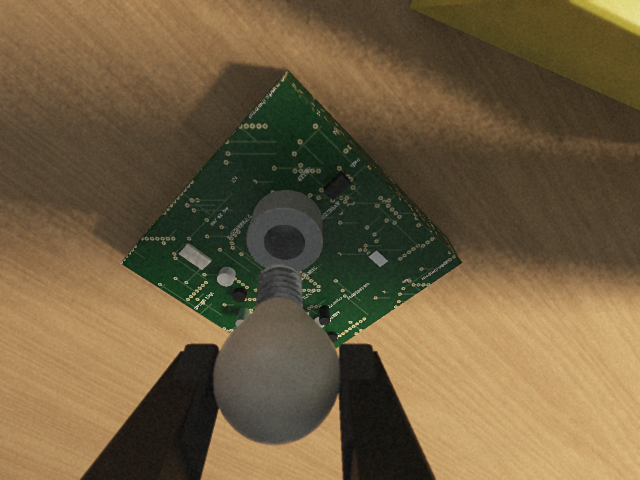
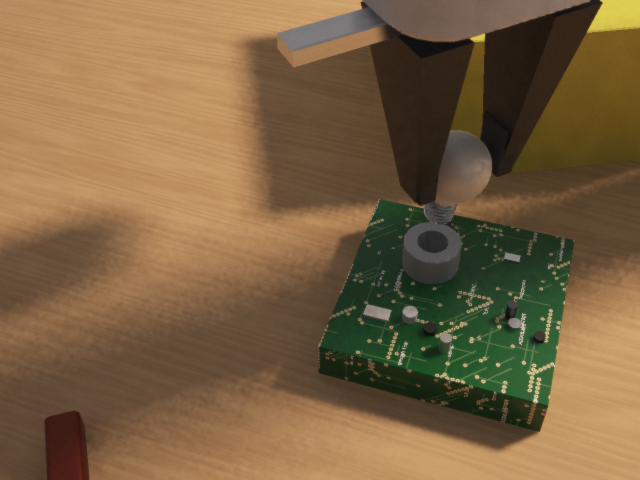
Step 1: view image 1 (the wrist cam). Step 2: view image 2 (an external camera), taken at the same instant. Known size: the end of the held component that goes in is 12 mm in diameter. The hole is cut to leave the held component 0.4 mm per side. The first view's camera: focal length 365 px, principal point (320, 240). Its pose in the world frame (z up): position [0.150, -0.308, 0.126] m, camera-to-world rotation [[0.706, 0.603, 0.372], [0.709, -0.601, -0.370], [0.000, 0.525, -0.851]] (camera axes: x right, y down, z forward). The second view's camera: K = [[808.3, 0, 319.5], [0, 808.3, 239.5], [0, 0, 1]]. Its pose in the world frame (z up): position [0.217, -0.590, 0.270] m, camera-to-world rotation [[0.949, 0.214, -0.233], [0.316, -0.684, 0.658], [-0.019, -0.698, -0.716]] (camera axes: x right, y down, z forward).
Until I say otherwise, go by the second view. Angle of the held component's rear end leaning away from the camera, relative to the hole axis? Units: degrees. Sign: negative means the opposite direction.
-5
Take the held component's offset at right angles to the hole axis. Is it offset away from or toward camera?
Toward
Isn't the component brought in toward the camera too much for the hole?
Yes
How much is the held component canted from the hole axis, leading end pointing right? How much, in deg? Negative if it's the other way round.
-9
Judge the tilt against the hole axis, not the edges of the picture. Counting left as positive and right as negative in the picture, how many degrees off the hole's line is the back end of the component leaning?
-9°
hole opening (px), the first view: (284, 242)
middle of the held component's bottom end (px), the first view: (280, 278)
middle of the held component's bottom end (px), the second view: (437, 213)
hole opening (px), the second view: (432, 241)
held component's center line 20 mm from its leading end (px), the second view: (450, 180)
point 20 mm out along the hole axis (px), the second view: (436, 206)
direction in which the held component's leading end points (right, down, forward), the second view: [-0.12, 0.60, 0.79]
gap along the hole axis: 16.6 mm
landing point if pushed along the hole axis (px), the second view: (434, 243)
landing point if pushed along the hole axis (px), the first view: (285, 245)
